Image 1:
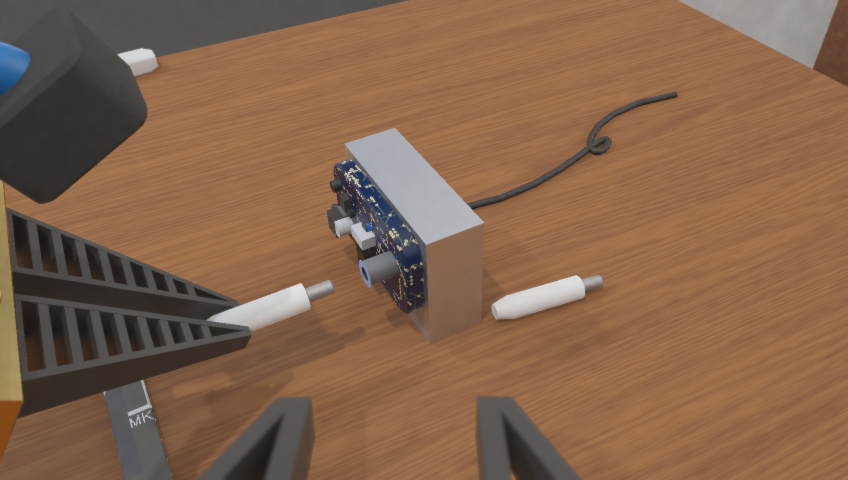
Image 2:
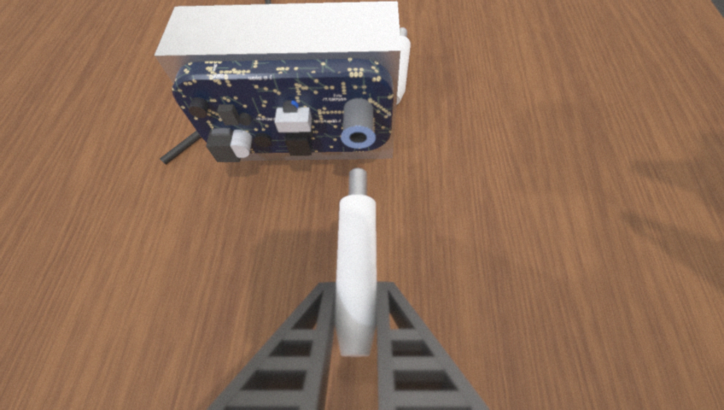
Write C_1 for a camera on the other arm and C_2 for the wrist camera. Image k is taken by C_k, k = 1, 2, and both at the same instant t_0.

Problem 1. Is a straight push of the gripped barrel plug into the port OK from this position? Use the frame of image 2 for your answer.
Yes. It's lined up and straight, so guide it straight in.
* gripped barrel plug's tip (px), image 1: (333, 285)
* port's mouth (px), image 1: (364, 273)
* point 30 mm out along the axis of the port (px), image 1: (290, 302)
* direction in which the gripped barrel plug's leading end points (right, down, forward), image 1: [0.89, -0.33, 0.32]
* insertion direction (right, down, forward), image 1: [0.89, -0.33, 0.32]
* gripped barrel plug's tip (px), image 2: (358, 171)
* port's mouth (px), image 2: (358, 137)
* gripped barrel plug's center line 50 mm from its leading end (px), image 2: (355, 350)
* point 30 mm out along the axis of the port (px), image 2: (357, 222)
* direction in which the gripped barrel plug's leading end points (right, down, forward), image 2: [0.00, -0.89, 0.46]
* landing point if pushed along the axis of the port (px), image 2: (358, 137)
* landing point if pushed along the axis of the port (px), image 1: (365, 273)
